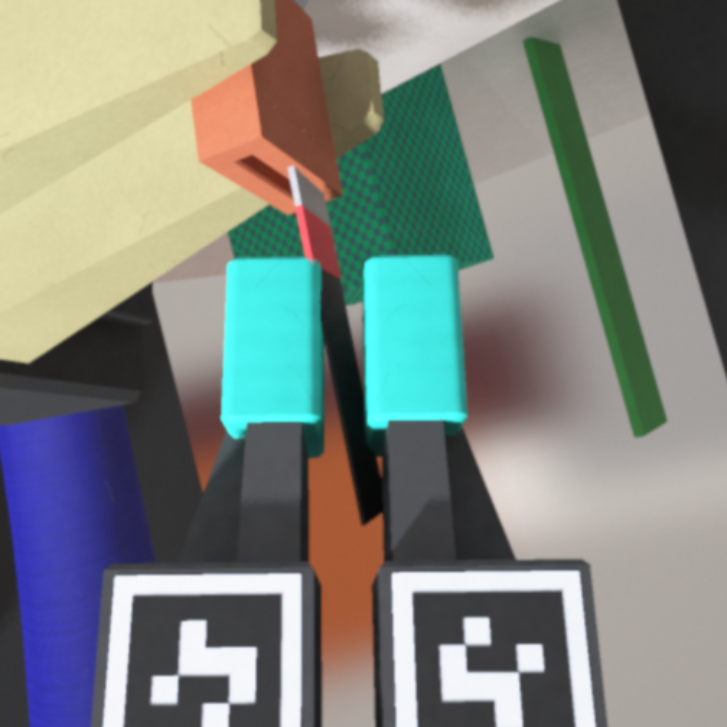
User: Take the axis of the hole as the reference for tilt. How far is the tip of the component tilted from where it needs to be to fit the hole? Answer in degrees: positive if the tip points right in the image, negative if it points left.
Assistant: -2°

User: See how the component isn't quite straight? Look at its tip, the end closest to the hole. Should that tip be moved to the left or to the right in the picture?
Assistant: Right

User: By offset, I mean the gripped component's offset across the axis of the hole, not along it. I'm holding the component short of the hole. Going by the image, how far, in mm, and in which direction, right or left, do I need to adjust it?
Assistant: 3.2 mm, left

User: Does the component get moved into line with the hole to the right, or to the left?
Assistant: left

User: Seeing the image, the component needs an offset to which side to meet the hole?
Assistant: The left

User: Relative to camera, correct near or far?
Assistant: Far

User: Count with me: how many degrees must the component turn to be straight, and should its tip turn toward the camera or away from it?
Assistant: 8 degrees, away from the camera.

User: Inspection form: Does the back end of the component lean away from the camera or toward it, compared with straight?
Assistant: The back end leans 8° away from the camera.
